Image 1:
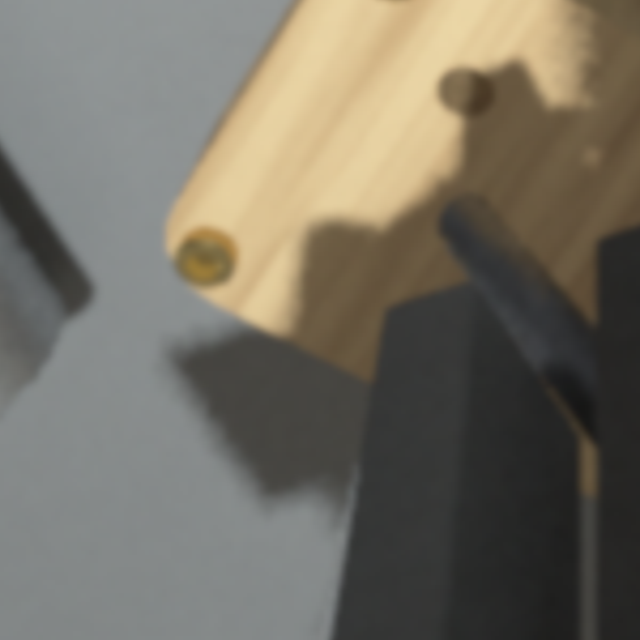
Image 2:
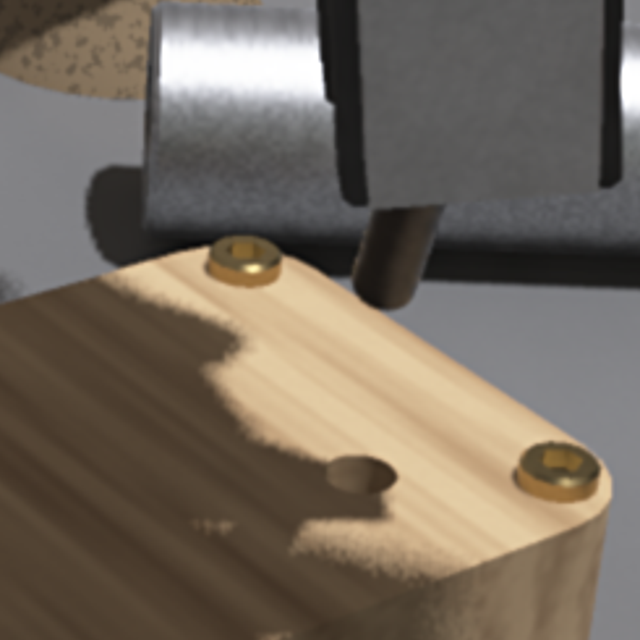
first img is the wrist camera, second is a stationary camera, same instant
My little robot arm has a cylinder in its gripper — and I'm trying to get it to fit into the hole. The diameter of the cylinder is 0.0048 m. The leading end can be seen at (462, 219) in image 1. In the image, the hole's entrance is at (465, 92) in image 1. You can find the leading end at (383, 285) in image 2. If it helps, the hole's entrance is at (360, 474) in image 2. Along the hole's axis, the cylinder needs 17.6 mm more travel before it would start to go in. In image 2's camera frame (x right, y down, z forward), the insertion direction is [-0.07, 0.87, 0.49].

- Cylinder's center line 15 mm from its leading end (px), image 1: (535, 309)
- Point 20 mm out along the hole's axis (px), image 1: (430, 249)
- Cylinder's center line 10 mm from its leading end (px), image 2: (406, 215)
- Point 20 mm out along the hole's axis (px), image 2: (384, 240)
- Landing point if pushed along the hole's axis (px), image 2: (361, 491)
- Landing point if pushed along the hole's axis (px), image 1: (489, 84)
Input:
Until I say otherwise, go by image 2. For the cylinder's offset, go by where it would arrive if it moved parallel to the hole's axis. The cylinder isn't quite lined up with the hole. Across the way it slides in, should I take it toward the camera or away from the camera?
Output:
away
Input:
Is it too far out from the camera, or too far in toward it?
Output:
Too far in toward the camera, 2.5 mm.
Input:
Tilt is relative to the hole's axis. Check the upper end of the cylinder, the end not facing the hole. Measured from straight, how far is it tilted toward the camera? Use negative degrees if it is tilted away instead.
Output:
32°
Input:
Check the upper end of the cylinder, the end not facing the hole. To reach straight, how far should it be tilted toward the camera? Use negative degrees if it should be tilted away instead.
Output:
-32°
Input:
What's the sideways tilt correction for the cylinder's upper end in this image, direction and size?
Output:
Left, 6°
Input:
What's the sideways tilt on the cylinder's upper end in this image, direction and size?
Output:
Right, 6°
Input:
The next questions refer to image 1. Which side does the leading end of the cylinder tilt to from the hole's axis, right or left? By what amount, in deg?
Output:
Left, 25 degrees
